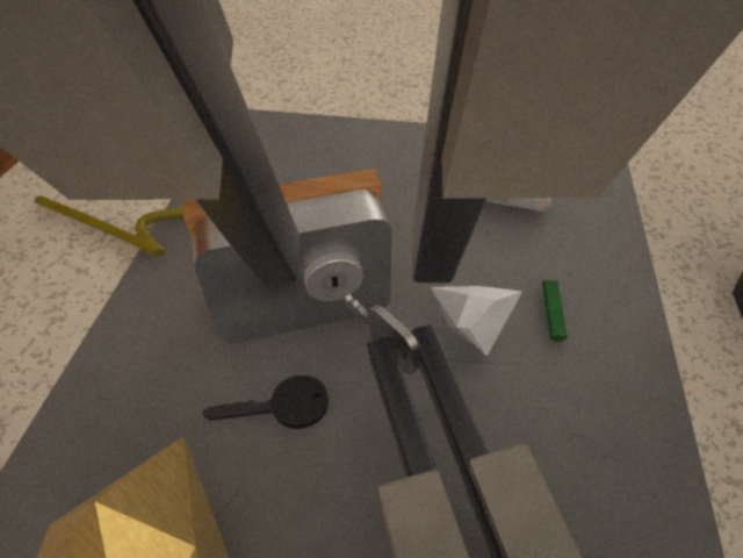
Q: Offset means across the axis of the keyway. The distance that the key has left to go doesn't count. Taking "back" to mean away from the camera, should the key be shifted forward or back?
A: back

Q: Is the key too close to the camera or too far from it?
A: Too close

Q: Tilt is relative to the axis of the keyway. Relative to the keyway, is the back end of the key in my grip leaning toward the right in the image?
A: Yes

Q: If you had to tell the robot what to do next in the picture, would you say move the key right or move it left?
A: I'd say move it left.

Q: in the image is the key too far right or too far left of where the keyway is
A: too far right

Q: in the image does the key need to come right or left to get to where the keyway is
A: left
